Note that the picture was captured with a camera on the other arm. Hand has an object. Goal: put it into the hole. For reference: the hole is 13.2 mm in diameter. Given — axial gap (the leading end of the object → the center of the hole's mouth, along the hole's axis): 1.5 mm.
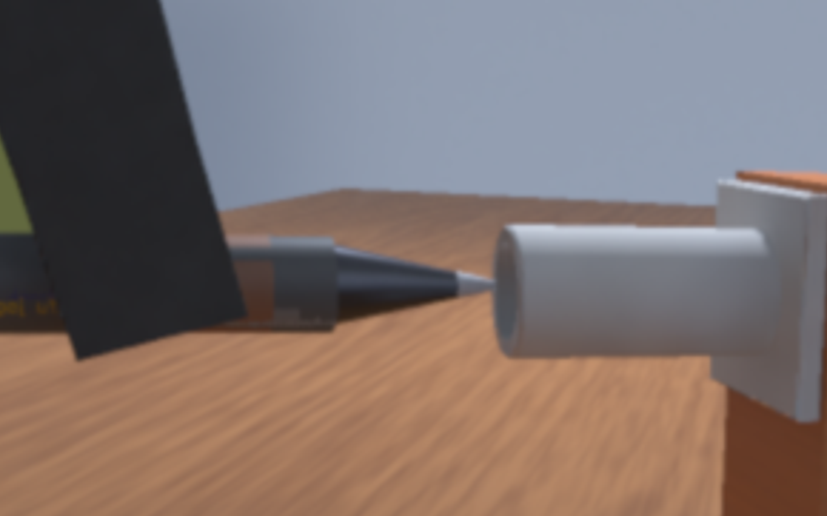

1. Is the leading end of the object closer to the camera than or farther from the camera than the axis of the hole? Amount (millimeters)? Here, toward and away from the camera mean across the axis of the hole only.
0.6 mm closer
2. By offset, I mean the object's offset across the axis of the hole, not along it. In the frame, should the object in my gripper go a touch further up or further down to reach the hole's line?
down
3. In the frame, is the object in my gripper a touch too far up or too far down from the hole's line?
up
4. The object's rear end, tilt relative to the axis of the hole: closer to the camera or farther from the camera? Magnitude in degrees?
0.0°
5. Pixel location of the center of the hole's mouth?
(505, 292)
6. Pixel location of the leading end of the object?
(495, 285)
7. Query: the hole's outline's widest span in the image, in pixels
98
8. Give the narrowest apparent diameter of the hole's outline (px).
23
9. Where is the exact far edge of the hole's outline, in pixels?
(494, 292)
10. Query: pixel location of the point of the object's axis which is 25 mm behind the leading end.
(304, 284)
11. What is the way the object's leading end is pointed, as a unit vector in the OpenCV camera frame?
[0.93, -0.03, 0.38]
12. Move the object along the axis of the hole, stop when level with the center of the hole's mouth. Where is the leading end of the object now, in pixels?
(506, 285)
